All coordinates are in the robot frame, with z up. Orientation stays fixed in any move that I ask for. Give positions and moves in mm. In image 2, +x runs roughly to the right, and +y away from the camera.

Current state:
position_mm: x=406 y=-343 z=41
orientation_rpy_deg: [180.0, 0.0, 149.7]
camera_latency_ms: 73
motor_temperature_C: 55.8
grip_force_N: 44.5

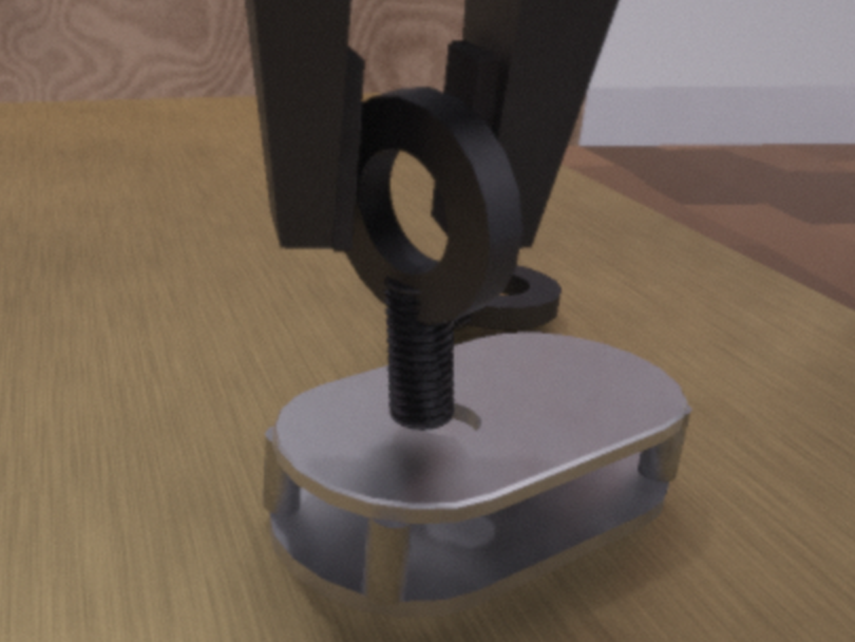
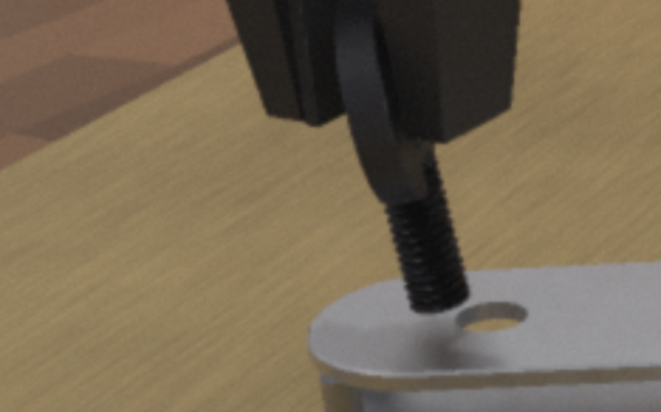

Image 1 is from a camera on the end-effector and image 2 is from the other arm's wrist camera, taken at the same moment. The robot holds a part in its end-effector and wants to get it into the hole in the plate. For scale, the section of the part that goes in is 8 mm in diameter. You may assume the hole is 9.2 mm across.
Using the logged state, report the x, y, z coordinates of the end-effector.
x=406 y=-343 z=41
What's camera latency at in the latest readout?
73 ms
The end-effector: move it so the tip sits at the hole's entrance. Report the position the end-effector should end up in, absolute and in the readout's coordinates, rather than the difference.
x=412 y=-341 z=38
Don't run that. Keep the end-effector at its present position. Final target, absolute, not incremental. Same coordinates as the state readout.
x=406 y=-343 z=41
